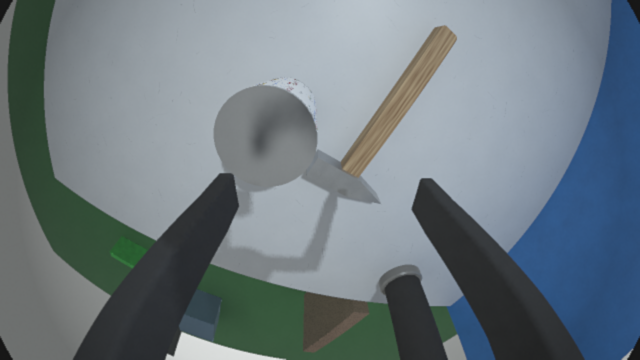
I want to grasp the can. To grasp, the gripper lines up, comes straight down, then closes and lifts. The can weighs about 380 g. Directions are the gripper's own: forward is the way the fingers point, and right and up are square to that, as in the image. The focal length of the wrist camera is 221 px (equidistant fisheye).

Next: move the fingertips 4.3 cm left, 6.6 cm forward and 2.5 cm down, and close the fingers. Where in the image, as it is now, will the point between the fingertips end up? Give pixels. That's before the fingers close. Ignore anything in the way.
[273, 176]

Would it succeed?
No.
